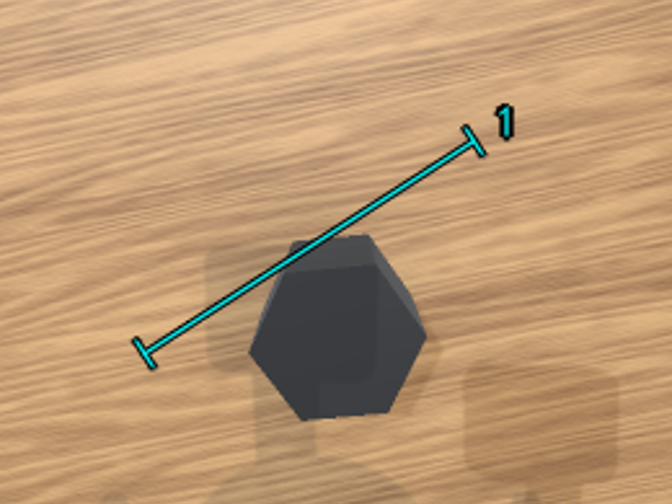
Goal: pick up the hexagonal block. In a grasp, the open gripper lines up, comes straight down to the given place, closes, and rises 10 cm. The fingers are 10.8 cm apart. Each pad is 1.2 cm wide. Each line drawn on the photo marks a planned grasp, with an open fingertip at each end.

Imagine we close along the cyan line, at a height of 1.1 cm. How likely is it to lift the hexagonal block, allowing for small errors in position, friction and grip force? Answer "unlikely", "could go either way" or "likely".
unlikely
